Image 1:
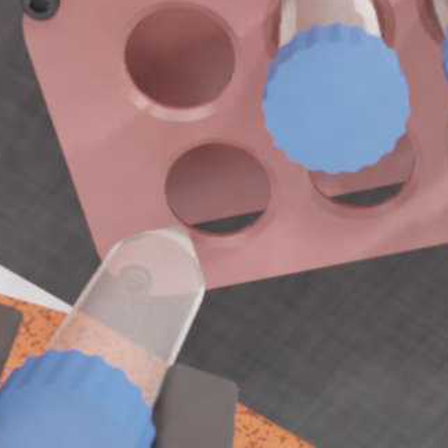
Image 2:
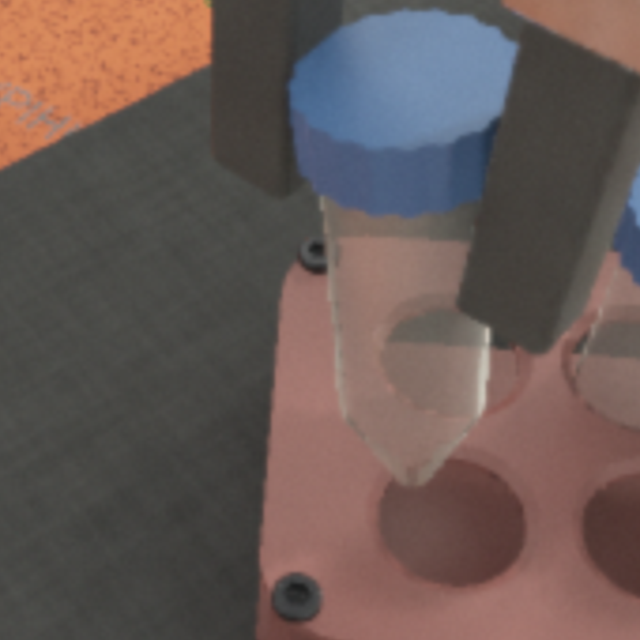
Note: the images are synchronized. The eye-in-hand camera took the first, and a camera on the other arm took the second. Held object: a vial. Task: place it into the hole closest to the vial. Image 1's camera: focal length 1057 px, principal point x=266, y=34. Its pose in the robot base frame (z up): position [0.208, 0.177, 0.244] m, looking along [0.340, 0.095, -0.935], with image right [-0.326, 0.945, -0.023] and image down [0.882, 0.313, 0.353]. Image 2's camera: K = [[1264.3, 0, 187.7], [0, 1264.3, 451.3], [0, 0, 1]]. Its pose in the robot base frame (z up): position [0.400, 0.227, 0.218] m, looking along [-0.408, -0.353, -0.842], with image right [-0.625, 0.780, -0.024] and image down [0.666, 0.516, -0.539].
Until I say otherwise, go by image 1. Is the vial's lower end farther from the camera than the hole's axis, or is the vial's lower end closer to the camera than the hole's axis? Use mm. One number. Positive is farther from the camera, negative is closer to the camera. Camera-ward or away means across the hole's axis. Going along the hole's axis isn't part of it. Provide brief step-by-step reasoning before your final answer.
Image 1: tip at x=177, y=236, hole at x=217, y=194
Image 2: tip at x=412, y=474, hole at x=453, y=515
Let g be the gap along the axis, d the offset away from image 1's camera, and s the offset to the right in image 1
s ≈ -6.2 mm
In image 1 it looks 8.8 mm out along the axis: 0.49 g + 0.87 d + 0.03 s = 8.8
In image 2 it looks 3.7 mm out along the axis: 0.52 g - 0.85 d - 0.12 s = 3.7
Solving: g = 11.8 mm, d = 3.7 mm
Answer: 3.7
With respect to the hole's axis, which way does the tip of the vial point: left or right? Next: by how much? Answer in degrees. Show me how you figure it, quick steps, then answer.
Tip at x=177, y=236
50 mm back along its center line: x=87, y=399
If it were straight, that would be at x=141, y=423
The difference has a component of 57.4 px left
At about 7.04 px/mm, that's 57.4 / 7.04 = 8.2 mm
Its back end leans asin(8.2 / 50) = 9° that way, so its tip points right
Answer: right, 9°
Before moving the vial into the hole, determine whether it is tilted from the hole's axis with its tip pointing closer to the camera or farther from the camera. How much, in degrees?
farther, 2°
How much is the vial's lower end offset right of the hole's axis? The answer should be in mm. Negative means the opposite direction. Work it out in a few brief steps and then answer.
Tip at x=177, y=236, hole at x=217, y=194
Gap along the axis ≈ 11.7 mm
Pushed straight in, it lands at x=183, y=205
Its miss has a component of 31.7 px left
Scale that way ≈ 5.09 px/mm
Offset = 31.7 / 5.09 = 6.2 mm
Answer: -6.2
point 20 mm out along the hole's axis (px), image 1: x=209, y=249
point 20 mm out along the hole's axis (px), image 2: x=477, y=438
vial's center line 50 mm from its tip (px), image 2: x=407, y=178
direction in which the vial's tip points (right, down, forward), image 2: [0.15, 0.63, 0.77]
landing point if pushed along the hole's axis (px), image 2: x=402, y=517
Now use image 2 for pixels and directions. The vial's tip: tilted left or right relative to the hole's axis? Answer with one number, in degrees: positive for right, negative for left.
9
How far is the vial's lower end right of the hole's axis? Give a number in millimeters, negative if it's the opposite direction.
-6.8
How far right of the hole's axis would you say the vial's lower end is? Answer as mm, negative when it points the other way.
-6.8
